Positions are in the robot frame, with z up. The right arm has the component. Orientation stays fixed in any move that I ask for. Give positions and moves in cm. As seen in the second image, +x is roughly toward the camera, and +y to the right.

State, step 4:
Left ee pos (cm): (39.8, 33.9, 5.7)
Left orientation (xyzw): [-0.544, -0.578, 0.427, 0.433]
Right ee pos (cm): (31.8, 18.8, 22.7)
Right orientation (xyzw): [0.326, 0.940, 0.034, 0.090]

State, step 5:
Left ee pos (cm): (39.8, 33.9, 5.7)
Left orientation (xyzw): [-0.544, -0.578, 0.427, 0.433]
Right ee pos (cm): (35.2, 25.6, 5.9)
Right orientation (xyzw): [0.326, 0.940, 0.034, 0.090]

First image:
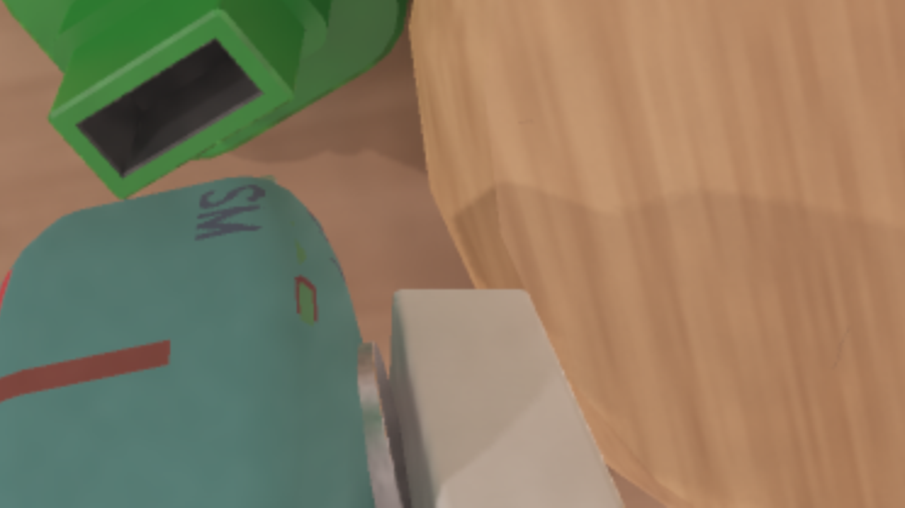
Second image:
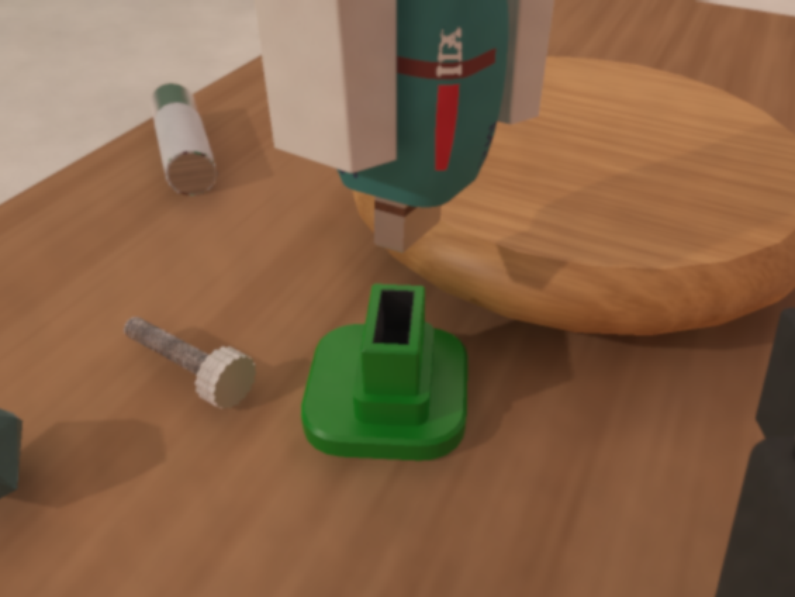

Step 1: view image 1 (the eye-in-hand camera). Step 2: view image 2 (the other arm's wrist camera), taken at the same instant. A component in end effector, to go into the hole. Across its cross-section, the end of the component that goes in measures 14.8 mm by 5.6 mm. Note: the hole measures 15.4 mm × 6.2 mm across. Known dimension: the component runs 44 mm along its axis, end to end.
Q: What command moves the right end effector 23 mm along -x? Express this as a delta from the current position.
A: (-2.3, 0.0, 0.0)

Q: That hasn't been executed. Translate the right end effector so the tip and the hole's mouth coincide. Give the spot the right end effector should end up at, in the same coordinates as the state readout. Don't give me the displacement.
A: (35.6, 25.4, 4.3)

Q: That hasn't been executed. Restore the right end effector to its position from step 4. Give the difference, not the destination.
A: (-3.4, -6.8, 16.8)
